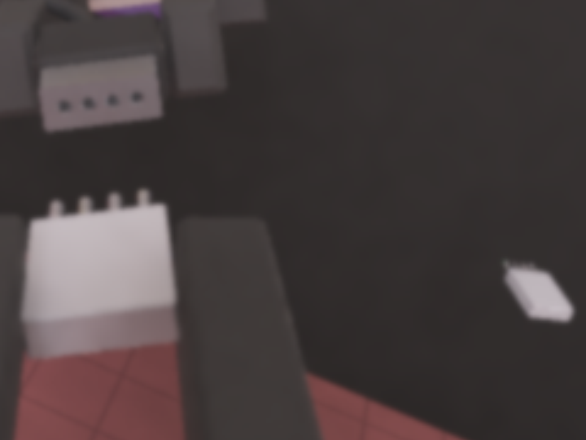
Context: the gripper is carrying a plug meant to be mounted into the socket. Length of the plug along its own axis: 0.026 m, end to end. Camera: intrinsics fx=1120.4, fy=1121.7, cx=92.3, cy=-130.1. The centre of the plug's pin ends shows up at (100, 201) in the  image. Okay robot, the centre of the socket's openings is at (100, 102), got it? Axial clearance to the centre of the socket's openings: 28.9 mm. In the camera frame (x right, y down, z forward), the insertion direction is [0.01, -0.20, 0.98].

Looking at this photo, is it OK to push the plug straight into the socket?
Yes. It's lined up and straight, so guide it straight in.

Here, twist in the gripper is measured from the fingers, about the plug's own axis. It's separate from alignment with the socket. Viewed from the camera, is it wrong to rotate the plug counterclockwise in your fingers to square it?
Yes

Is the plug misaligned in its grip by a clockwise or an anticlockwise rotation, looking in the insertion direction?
Anticlockwise

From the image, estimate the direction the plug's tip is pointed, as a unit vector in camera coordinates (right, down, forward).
[0.00, -0.20, 0.98]

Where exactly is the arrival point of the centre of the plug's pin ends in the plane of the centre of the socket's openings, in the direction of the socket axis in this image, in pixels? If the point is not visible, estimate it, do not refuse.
(101, 102)

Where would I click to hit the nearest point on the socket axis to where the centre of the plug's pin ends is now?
(99, 201)
